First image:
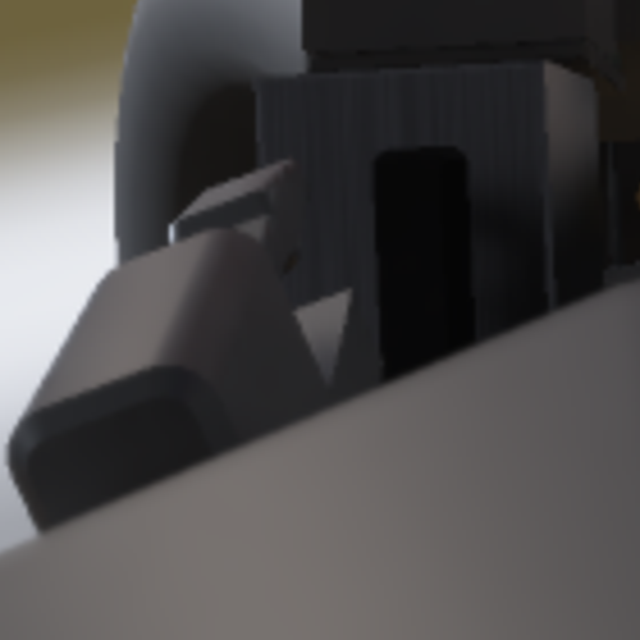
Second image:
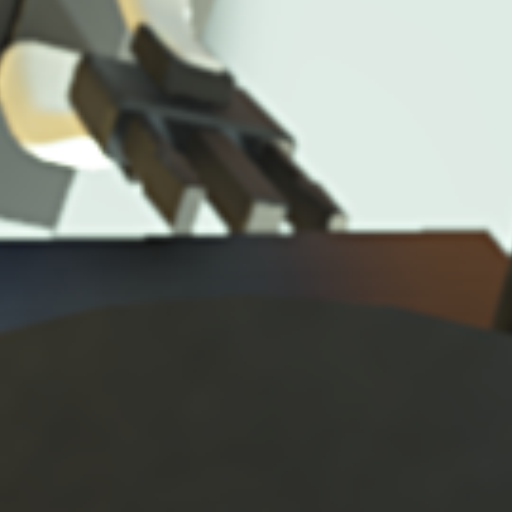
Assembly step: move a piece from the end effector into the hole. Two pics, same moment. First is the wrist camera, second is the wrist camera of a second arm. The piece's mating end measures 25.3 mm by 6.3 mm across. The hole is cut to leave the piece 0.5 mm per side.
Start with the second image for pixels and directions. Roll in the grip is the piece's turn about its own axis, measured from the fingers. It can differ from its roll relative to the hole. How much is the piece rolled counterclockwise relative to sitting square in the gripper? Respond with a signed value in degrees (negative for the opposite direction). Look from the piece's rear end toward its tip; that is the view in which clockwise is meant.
-2.6
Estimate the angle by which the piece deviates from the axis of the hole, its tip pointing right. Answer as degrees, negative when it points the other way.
+13.5
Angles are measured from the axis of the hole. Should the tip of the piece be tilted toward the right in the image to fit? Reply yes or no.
no
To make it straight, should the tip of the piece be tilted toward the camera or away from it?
The tip should be tilted 12.6° toward the camera.
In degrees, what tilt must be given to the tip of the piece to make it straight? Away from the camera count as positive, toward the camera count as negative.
-12.6°
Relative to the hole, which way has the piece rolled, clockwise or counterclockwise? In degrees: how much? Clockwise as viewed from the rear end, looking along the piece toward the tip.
Counterclockwise, 17.5°
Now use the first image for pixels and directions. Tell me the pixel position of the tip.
[320, 341]
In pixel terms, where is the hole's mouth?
[427, 322]
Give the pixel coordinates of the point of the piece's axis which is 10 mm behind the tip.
[306, 396]
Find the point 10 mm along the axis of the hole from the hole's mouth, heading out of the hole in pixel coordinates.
[397, 328]
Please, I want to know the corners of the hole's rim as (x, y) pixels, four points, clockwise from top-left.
[371, 149], [467, 144], [483, 496], [387, 499]
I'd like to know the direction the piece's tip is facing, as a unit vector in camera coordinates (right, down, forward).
[-0.05, -0.25, 0.97]
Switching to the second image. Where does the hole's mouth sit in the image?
[285, 323]
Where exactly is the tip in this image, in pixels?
[264, 225]
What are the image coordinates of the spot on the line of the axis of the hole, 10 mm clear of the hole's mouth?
[276, 287]
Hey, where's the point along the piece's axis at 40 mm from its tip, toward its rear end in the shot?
[172, 112]
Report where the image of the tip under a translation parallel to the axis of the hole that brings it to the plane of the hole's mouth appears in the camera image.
[288, 323]
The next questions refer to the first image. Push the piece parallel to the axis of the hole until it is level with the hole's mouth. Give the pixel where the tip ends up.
[427, 319]
